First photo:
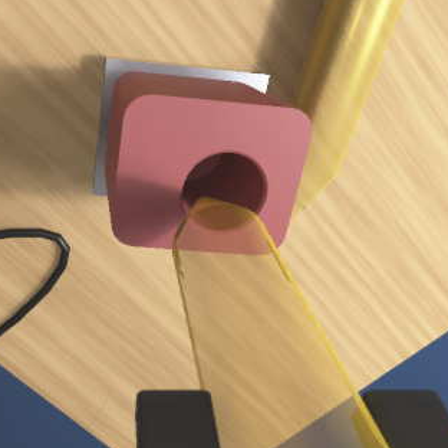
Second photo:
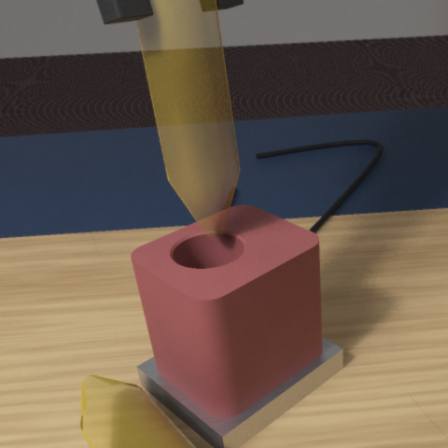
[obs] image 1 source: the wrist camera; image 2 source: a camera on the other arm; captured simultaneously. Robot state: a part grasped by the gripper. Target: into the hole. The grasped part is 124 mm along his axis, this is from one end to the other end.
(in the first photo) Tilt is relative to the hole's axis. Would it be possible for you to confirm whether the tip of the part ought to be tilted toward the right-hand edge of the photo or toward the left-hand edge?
It ought to be tilted toward the left-hand edge.
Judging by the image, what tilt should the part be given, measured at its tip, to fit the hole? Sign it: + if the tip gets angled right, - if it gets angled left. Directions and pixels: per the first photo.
-3°
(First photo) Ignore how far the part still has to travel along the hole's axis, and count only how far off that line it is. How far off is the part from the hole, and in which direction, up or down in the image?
3 mm down
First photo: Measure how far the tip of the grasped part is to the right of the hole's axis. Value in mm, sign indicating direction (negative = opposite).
-7
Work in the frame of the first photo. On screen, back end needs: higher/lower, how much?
Higher, 6°
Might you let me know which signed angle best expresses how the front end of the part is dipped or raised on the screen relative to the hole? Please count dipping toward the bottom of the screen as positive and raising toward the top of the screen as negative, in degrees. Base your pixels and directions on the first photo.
-6°
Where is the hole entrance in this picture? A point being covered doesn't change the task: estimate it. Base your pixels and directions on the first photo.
[223, 193]
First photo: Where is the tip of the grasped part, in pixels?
[204, 206]
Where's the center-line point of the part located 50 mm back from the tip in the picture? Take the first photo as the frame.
[239, 299]
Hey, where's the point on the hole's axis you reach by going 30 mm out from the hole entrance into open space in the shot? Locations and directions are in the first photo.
[251, 230]
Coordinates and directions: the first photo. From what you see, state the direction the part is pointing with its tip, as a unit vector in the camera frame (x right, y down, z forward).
[0.00, -0.46, 0.89]
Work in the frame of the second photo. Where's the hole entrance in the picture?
[208, 248]
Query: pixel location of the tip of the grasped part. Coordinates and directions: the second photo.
[214, 233]
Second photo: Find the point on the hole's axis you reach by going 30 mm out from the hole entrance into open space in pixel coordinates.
[198, 179]
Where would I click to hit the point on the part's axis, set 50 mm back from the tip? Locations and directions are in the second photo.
[193, 110]
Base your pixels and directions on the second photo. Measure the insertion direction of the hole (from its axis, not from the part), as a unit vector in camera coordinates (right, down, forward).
[0.02, 0.84, 0.54]
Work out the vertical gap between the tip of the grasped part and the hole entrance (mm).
3 mm
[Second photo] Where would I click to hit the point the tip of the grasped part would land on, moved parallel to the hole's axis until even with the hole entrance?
[215, 239]
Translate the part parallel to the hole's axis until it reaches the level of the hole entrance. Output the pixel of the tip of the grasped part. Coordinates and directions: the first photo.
[202, 203]
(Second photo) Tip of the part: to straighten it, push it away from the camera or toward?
Away
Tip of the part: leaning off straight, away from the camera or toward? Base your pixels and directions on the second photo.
Toward
